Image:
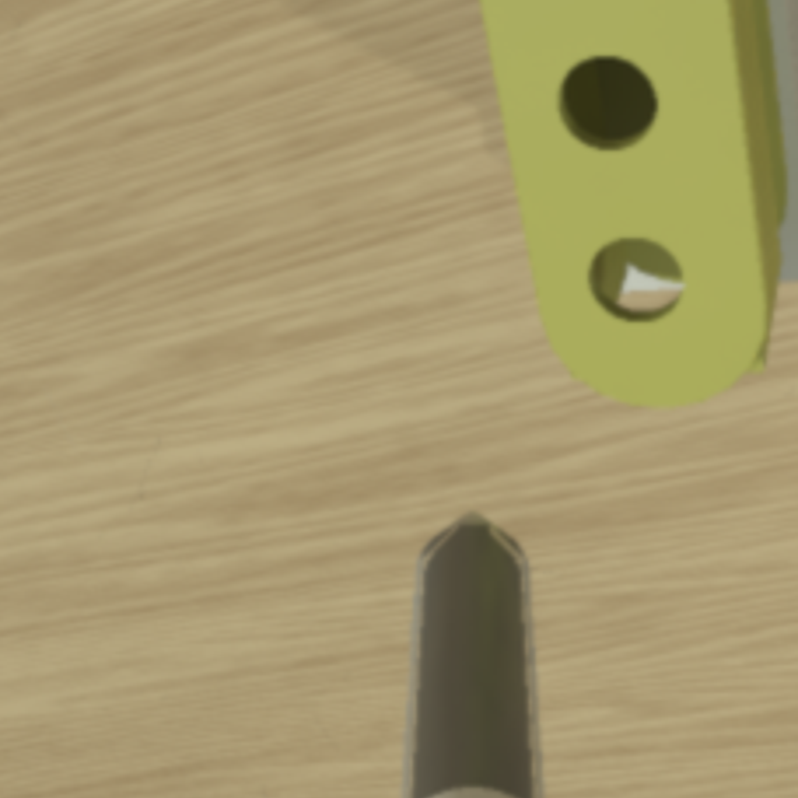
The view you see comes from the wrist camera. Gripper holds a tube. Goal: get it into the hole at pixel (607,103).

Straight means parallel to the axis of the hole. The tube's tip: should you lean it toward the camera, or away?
toward
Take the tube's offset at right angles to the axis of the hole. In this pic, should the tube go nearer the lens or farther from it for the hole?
Nearer
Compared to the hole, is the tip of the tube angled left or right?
Left.
